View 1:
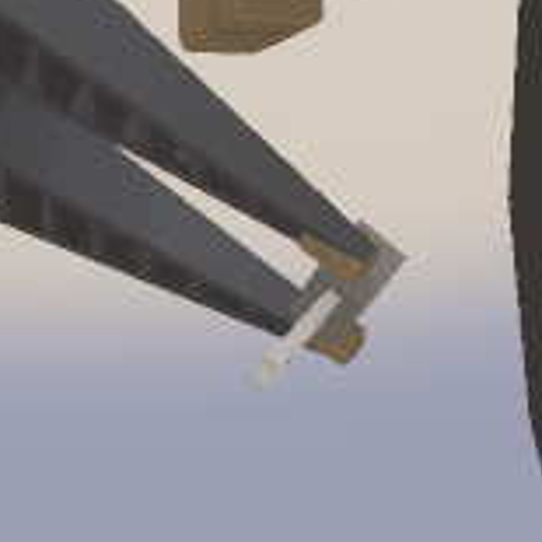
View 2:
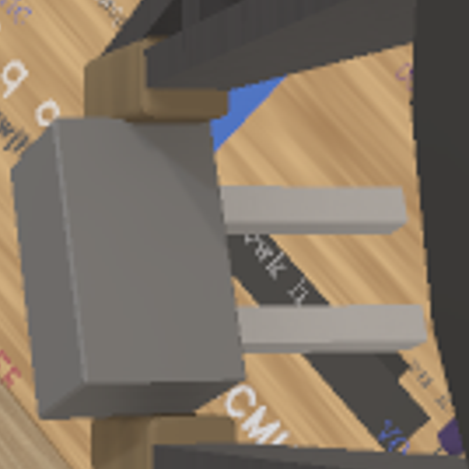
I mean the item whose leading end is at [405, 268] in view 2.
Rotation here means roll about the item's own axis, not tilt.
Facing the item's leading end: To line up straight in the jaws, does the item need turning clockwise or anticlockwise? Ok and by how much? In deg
Anticlockwise, 15°
